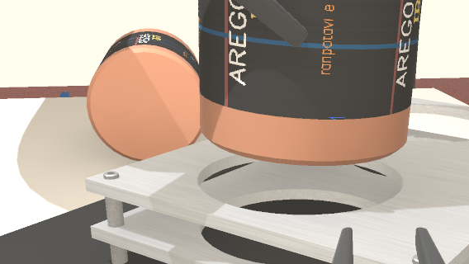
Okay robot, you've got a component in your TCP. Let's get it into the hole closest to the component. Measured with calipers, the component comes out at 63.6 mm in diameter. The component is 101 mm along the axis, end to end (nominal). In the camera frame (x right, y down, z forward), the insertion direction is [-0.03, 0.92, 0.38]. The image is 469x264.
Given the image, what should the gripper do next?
Move the component 0.8 mm to the left and 1.0 mm away from the viewer. Then guide it straight in.
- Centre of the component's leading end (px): [304, 135]
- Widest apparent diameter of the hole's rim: 206 px
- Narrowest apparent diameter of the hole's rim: 66 px
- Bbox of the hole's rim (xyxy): [197, 148, 403, 214]
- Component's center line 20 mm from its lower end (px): [307, 71]
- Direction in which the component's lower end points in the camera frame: [-0.07, 0.92, 0.39]
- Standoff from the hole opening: 13.8 mm
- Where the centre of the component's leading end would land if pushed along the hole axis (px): [303, 177]
